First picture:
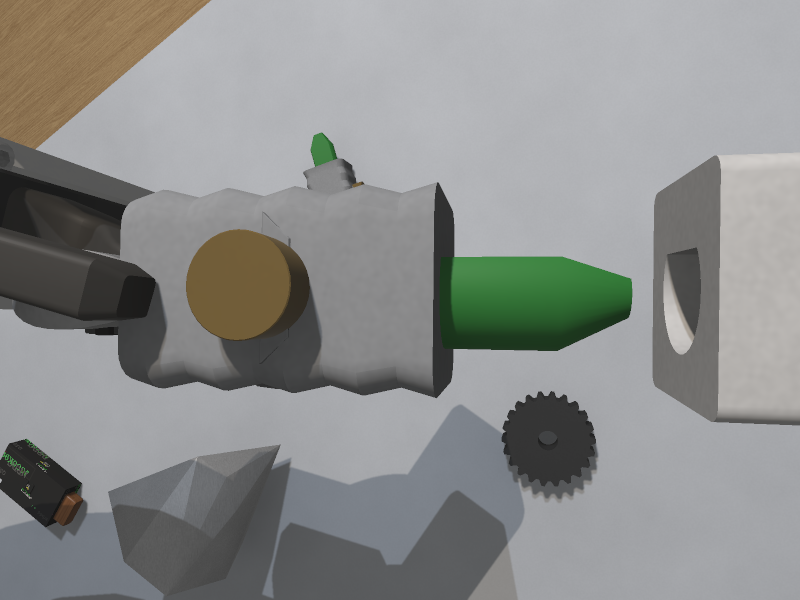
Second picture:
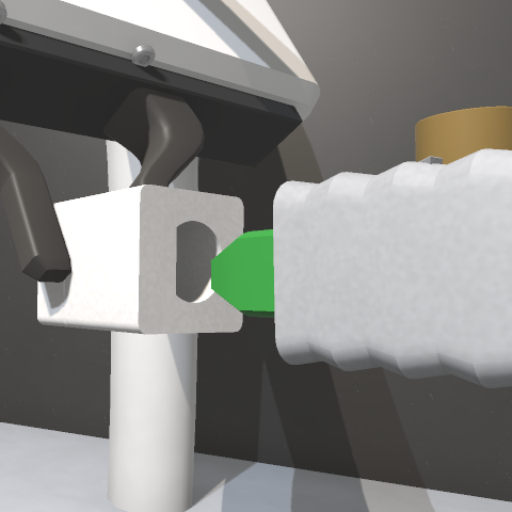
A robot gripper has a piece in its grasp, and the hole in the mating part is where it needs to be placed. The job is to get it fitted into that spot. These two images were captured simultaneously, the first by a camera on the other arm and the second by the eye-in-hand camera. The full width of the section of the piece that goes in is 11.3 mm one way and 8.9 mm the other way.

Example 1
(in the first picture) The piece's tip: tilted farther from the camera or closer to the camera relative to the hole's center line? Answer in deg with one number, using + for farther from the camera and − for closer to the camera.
0

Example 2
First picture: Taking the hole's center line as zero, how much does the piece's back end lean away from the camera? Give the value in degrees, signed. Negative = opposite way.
0

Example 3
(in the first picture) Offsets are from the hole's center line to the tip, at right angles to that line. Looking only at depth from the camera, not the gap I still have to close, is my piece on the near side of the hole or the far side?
It's on the far side.

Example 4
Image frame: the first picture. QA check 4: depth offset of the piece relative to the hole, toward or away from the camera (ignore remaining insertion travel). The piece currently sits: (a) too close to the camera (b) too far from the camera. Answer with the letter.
b

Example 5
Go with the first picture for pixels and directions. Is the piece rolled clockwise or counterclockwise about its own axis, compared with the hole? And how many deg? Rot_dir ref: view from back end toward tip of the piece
Counterclockwise, 2°

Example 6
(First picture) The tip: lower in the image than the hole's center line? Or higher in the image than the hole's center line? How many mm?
Lower, 0.4 mm

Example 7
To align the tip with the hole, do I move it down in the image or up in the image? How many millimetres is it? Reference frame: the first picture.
Up, 0.4 mm

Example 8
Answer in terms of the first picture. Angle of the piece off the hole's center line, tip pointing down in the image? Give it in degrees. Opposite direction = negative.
0
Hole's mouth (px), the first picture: (680, 289)
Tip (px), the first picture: (627, 294)
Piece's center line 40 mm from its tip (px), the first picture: (238, 292)
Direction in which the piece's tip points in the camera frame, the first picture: [0.98, 0.01, -0.18]
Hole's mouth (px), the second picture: (194, 261)
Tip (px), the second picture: (218, 274)
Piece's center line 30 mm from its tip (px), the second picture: (436, 270)
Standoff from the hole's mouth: 4.3 mm
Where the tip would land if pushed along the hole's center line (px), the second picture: (196, 275)
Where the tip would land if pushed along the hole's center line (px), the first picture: (674, 294)
